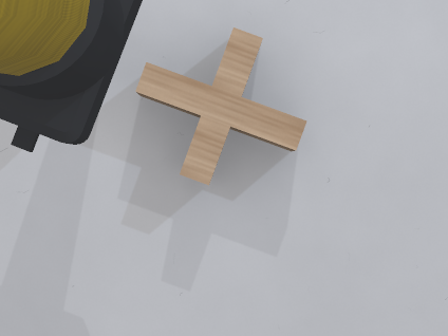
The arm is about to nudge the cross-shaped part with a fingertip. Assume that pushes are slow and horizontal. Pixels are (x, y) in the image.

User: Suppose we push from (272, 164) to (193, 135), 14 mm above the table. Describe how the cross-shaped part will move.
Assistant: It slides, and turns clockwise by about 20° (seen from above).

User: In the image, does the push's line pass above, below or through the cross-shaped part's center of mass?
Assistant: Below it

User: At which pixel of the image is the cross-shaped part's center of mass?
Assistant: (221, 108)

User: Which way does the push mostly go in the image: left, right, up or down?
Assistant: left
